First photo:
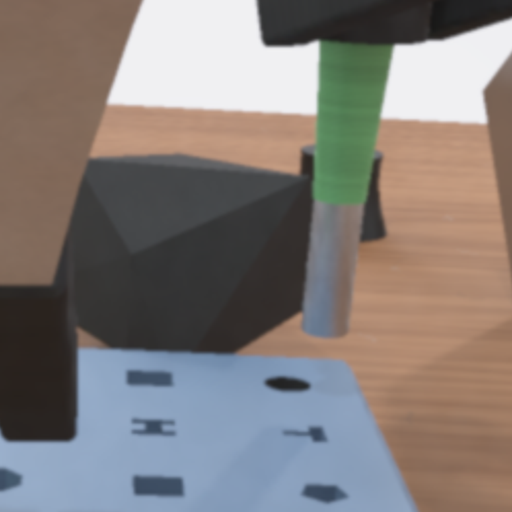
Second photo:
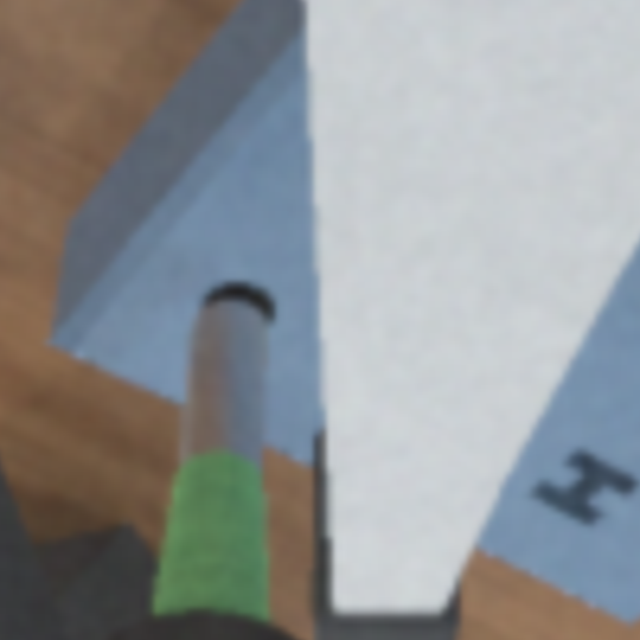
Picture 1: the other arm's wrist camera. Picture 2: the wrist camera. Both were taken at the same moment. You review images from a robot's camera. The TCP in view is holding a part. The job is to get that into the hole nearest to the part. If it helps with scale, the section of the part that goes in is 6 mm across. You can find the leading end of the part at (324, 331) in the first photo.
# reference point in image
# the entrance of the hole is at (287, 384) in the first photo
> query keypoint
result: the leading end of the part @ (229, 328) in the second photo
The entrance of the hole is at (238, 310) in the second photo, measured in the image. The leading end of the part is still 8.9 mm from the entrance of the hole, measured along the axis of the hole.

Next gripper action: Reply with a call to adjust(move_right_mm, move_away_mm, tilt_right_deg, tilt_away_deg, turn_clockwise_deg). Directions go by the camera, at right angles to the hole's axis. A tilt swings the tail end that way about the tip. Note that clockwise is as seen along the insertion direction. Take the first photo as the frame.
adjust(-4.0, 4.2, 0, 0, 0)
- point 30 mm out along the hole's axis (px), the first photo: (310, 154)
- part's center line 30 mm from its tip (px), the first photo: (351, 87)
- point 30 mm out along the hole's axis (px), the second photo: (221, 581)
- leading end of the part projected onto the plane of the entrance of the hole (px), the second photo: (234, 255)
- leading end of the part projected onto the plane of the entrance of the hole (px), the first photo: (317, 397)
